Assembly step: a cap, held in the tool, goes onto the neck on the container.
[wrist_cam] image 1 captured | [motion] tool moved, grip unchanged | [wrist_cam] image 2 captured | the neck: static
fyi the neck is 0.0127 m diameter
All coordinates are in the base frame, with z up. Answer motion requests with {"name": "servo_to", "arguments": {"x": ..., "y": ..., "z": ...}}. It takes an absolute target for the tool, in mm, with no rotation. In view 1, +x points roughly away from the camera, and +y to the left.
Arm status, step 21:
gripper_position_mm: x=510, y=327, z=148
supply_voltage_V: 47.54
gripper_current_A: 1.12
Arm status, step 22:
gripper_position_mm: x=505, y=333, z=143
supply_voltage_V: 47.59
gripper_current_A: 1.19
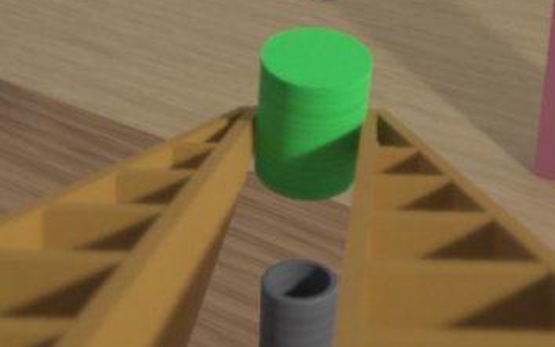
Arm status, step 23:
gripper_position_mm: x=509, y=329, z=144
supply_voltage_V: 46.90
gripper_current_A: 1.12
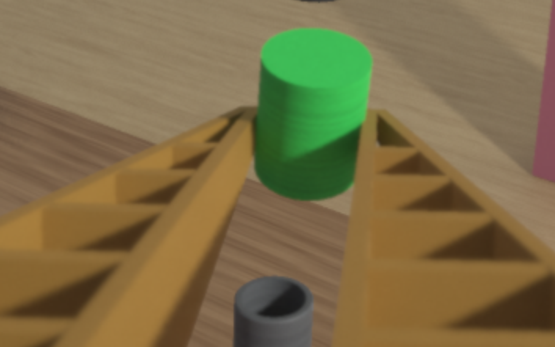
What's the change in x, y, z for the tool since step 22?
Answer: x=4, y=-4, z=1
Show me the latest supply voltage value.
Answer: 46.90 V
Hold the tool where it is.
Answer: {"name": "servo_to", "arguments": {"x": 509, "y": 329, "z": 144}}
